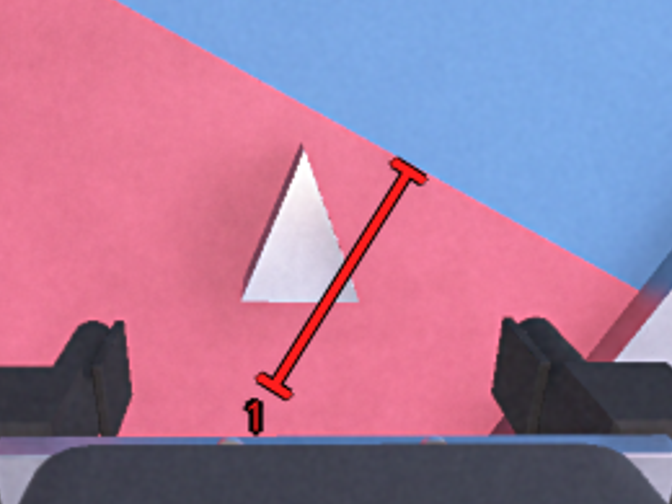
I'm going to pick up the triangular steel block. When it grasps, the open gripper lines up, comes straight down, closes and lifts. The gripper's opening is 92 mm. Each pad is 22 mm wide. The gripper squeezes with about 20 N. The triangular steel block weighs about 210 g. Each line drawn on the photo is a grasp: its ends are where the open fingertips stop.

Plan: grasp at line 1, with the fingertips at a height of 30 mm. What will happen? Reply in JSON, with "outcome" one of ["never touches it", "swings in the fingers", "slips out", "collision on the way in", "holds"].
{"outcome": "never touches it"}
